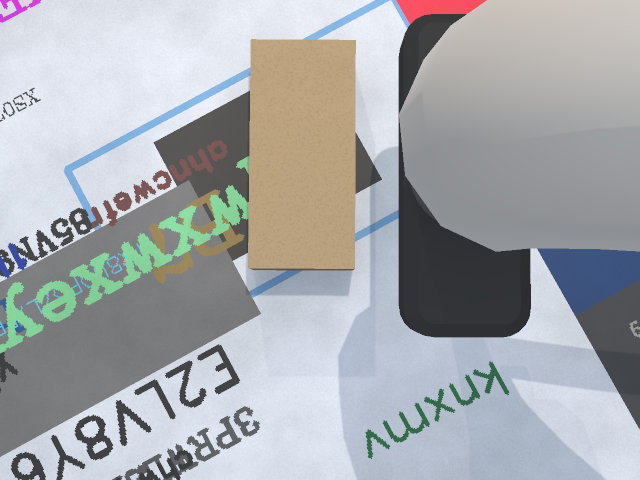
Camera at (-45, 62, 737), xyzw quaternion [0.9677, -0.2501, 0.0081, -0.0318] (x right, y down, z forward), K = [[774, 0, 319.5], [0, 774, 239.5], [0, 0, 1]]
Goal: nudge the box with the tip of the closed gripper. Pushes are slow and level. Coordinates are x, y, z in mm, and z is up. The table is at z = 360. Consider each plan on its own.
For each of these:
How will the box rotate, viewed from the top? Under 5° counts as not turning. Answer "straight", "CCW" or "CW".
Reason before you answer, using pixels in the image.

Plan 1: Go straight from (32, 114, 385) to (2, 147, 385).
Center of mass: (303, 158)
Path: (411, 111) to (320, 79)
Looking along the push, its line passes 36 mm right of the center of mass.
Pushing on the right turns it counterclockwise.
Answer: CCW

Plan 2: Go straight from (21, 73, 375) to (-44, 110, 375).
Center of mass: (303, 158)
Path: (430, 202) to (272, 201)
Looking along the push, its line passes 21 mm left of the center of mass.
Pushing on the left turns it clockwise.
Answer: CW

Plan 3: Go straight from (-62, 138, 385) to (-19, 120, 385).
Center of mass: (303, 158)
Path: (206, 164) to (308, 153)
The line of the push goes through the center of mass.
That leaves almost no lever to turn it.
Answer: straight
